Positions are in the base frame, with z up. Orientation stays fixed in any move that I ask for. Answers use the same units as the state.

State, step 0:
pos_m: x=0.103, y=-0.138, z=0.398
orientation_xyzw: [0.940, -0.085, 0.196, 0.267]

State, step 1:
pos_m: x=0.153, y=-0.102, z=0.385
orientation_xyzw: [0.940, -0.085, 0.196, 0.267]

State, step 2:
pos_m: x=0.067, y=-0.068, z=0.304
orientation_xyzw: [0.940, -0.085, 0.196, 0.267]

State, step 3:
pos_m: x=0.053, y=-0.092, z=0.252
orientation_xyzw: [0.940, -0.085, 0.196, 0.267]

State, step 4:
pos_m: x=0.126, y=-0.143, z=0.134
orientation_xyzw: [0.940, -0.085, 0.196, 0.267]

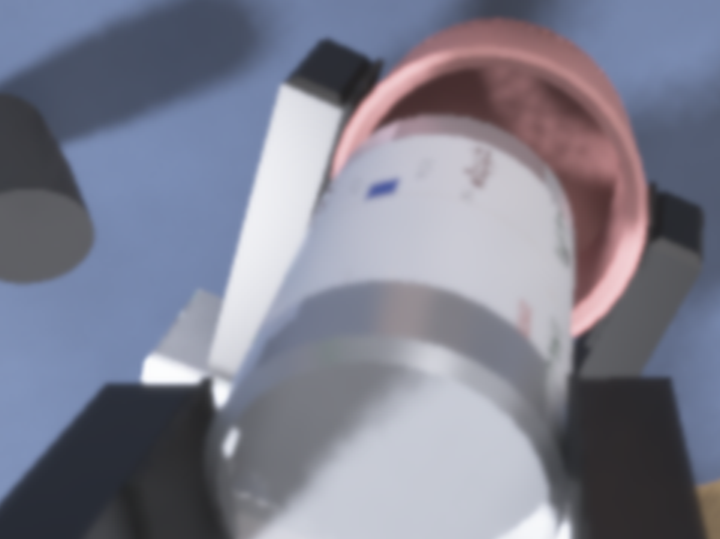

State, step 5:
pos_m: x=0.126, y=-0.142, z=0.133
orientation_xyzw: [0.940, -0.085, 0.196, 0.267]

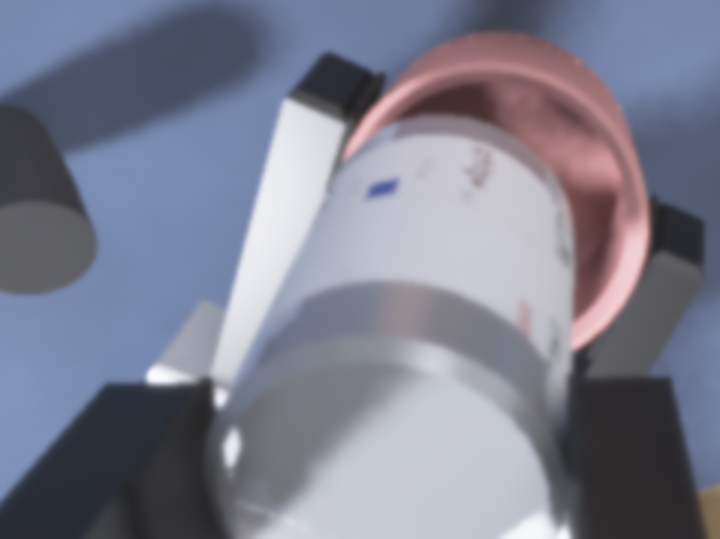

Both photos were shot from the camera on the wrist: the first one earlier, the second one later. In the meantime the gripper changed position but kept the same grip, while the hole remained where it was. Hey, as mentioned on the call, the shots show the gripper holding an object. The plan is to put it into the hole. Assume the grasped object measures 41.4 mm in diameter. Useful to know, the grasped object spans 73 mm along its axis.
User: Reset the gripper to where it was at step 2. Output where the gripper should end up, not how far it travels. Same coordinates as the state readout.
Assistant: x=0.067, y=-0.068, z=0.304
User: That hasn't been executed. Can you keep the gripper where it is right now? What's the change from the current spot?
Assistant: x=0.000, y=0.000, z=0.000
